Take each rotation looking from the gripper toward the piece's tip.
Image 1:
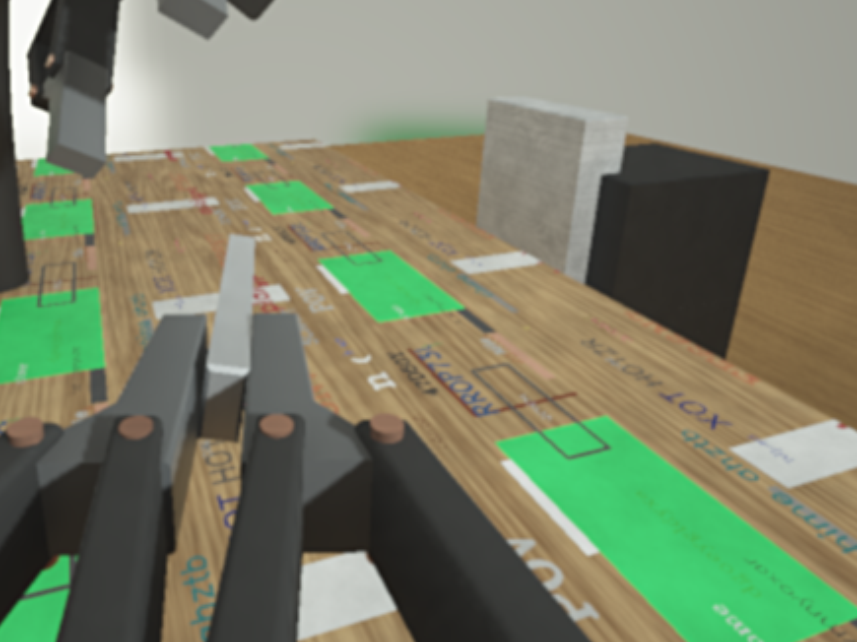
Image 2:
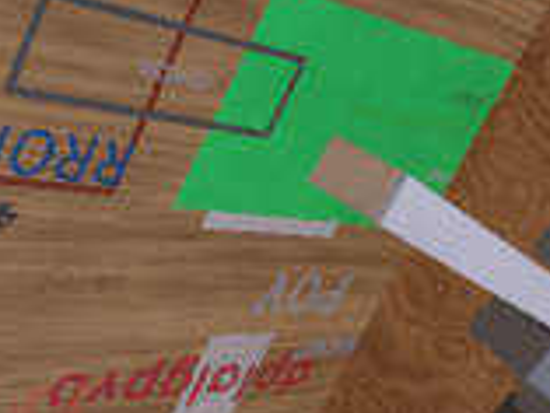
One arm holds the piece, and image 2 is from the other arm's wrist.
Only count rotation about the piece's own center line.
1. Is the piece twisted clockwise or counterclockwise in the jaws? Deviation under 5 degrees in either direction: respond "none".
Clockwise

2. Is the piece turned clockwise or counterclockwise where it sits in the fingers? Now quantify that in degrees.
9 degrees clockwise
